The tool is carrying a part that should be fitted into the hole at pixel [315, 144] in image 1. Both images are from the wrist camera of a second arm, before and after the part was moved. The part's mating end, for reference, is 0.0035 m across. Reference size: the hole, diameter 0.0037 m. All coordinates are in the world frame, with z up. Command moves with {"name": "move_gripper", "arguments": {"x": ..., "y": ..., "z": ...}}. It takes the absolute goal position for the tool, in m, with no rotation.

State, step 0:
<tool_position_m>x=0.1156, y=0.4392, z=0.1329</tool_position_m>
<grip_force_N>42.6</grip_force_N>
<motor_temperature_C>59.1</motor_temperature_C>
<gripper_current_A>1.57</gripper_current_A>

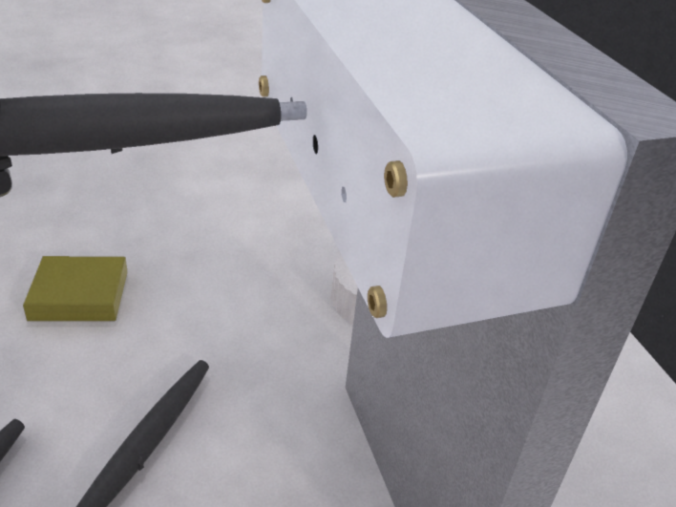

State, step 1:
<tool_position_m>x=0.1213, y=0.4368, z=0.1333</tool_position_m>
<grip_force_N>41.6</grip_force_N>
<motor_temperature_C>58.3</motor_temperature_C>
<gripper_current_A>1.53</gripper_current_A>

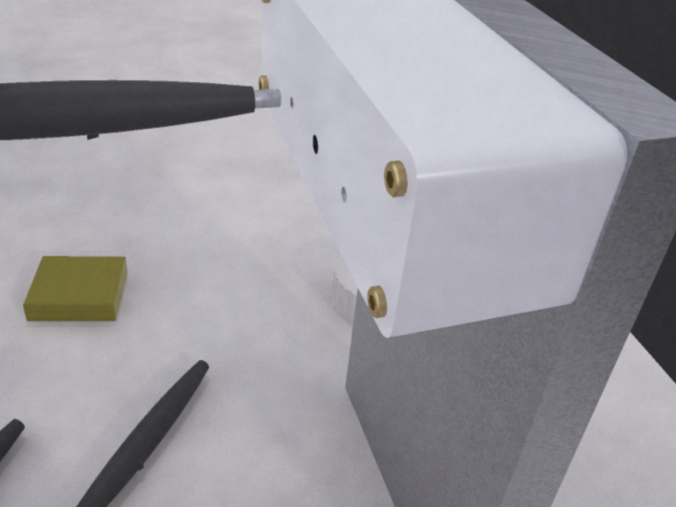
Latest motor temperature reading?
58.3 C
